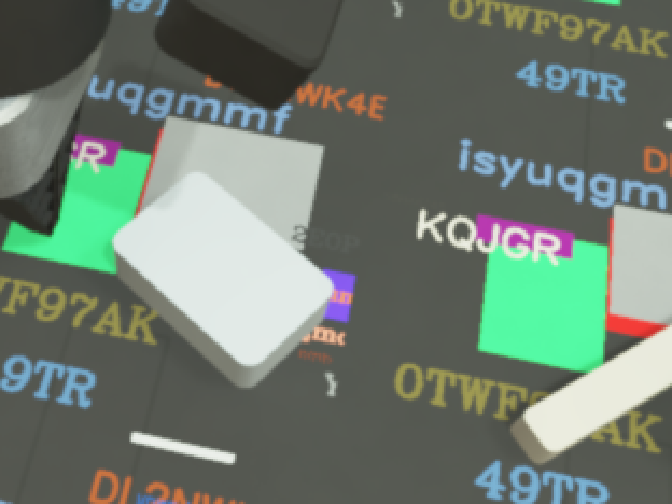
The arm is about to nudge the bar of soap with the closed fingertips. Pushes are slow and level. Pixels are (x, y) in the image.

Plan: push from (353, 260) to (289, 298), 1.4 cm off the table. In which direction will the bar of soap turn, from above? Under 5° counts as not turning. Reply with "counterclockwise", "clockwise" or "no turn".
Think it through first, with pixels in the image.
In the image, it goes mostly left.
The center of mass is at (220, 278).
The push's line passes below the center of mass.
Pushing left, below the center of mass, turns it clockwise.
Answer: clockwise
